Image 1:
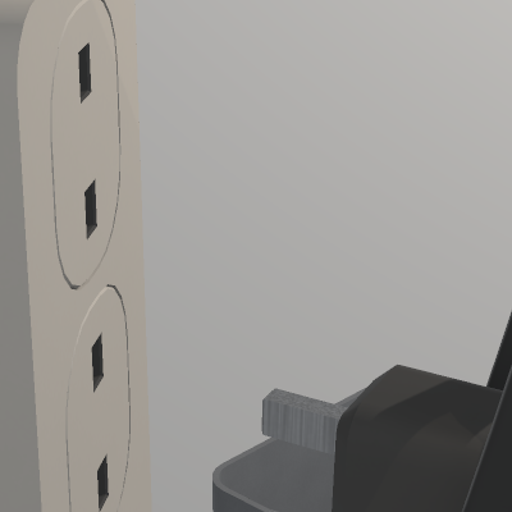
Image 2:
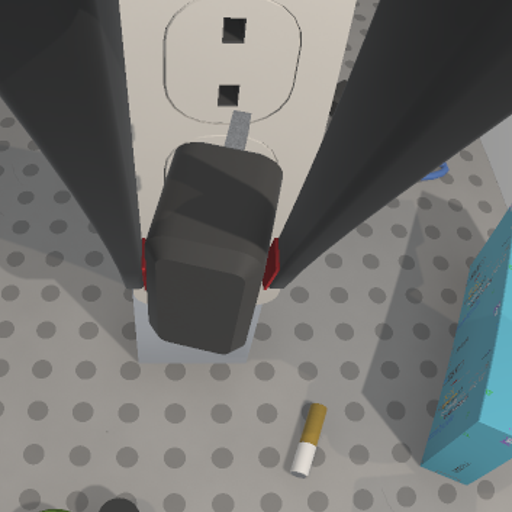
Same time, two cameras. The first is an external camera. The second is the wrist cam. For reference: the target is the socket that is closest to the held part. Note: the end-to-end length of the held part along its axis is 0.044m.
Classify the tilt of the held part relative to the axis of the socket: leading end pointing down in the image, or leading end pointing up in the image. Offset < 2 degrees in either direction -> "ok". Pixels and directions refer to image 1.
Up
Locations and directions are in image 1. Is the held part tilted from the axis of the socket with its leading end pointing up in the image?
Yes
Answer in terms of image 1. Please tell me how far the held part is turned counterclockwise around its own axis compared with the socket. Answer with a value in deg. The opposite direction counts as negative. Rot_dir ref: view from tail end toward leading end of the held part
0
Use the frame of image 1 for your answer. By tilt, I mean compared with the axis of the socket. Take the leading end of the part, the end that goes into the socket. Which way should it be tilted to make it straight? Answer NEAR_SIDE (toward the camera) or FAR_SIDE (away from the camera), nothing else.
NEAR_SIDE
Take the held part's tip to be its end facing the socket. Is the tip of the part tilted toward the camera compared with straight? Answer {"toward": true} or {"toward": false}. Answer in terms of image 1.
{"toward": false}
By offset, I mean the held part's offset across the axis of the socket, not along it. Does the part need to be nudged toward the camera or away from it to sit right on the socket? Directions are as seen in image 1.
Toward it
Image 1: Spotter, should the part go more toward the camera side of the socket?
Yes
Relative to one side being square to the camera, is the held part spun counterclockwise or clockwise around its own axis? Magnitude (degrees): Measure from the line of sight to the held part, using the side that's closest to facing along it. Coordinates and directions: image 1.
Counterclockwise, 34 degrees
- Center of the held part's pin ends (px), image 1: [263, 471]
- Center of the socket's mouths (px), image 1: [100, 423]
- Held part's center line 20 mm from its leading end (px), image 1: [382, 506]
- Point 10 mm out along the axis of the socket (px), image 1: [160, 429]
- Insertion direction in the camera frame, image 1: [-0.97, -0.06, 0.25]
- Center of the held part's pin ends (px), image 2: [237, 152]
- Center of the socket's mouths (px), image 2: [231, 64]
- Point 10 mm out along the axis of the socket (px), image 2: [234, 89]
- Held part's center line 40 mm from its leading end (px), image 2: [201, 295]
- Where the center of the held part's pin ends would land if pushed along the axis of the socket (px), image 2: [229, 80]
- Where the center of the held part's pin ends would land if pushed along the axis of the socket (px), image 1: [101, 454]
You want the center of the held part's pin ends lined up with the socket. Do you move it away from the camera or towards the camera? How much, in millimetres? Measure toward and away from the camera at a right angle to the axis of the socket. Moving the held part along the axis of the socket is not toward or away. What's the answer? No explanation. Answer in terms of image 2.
Towards, 5 mm
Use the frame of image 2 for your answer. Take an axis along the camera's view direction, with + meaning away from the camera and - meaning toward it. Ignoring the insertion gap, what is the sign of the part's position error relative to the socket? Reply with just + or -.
+
